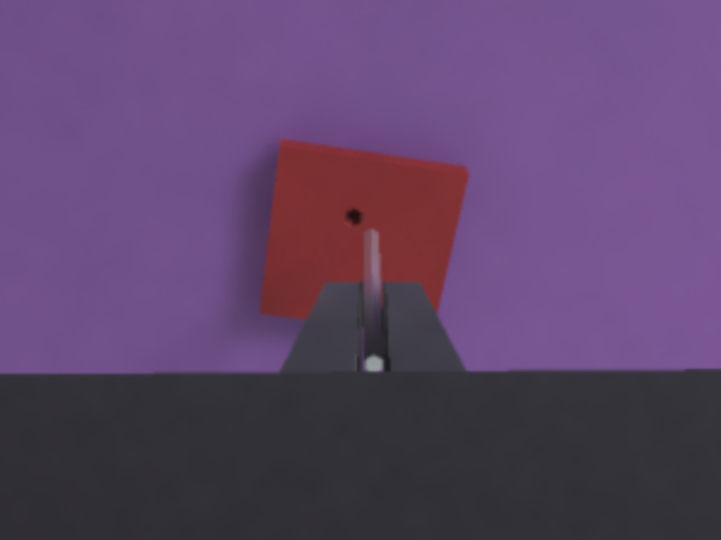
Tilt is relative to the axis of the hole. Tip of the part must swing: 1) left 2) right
1
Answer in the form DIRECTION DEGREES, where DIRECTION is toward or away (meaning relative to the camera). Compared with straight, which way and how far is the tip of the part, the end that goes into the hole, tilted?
away 2
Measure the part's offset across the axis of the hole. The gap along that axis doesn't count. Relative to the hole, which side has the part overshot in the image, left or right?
Right
